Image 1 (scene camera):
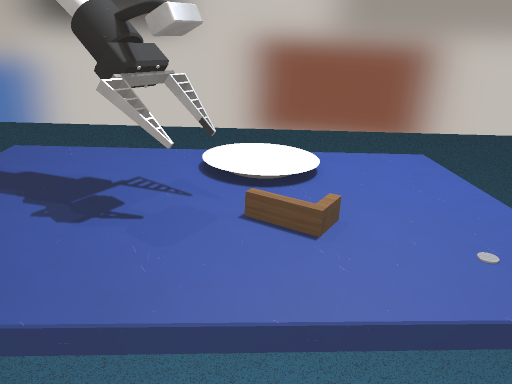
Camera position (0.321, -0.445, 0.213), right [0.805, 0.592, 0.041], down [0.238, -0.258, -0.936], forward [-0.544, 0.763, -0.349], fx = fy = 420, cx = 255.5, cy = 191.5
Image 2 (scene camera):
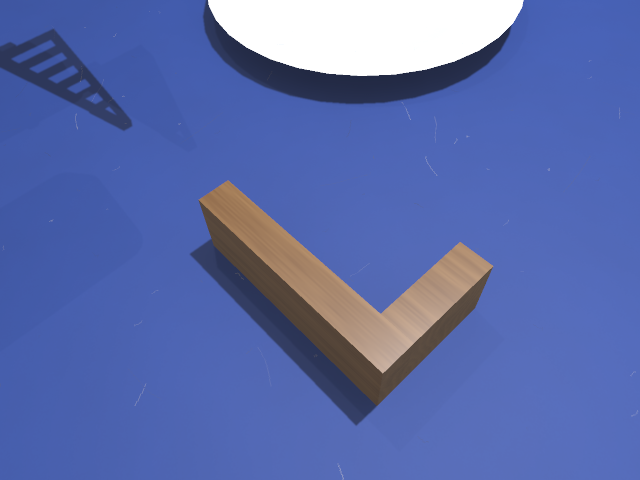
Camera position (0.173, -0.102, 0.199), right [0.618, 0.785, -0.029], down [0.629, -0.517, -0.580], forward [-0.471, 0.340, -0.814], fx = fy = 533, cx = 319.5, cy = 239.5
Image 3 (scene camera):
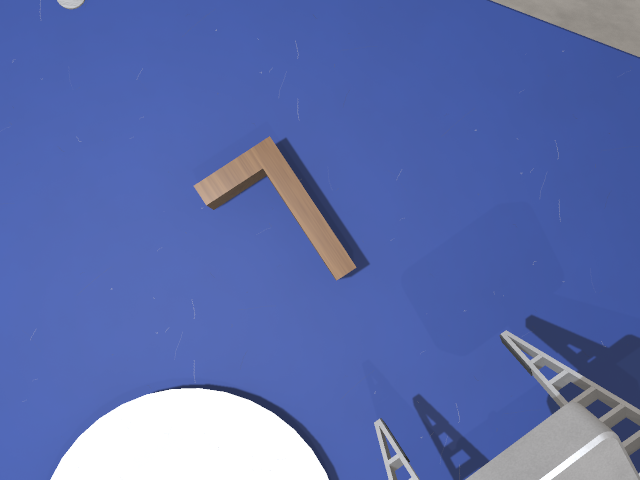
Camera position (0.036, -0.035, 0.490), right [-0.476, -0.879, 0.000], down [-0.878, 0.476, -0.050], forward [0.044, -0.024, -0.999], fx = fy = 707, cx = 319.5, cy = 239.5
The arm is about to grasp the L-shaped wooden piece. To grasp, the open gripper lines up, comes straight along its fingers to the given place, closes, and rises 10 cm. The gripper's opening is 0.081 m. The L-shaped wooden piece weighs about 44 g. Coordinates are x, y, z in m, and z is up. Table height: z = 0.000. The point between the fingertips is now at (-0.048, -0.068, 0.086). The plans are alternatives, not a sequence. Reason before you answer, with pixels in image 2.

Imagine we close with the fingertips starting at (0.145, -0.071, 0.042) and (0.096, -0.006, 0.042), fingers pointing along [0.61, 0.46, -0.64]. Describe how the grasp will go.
Open fingertips: (360, 438) and (407, 219)
Their height above the table: 0.042 m
Way in: clear.
Between the pads: nothing. They close 0.008 m to the side of it.
Answer: The fingers miss it, and close on air.

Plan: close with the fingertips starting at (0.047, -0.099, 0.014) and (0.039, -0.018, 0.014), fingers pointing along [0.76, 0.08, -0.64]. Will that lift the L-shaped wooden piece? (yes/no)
Open fingertips: (143, 306) and (293, 193)
Their height above the table: 0.014 m
Way in: clear.
The fingers overlap it by 0.021 m from their tips.
Width at the pads: 0.015 m
Once gripped, the pads press on it head-on.
Weight: about 44 g
Center of mass: (337, 293)
The pads can hold that.
Answer: yes

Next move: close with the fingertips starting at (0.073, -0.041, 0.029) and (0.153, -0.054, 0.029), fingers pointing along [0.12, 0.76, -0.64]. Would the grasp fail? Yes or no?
Open fingertips: (296, 250) and (419, 437)
Their height above the table: 0.029 m
Way in: a finger hits the L-shaped wooden piece at (269, 250).
Answer: Yes

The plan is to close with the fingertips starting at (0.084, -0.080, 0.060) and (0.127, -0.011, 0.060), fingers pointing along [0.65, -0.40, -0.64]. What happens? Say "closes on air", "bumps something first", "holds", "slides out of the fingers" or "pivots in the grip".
Open fingertips: (210, 283) and (470, 252)
Their height above the table: 0.060 m
Way in: clear.
Between the pads: nothing. They close 0.031 m to the side of it.
Answer: closes on air
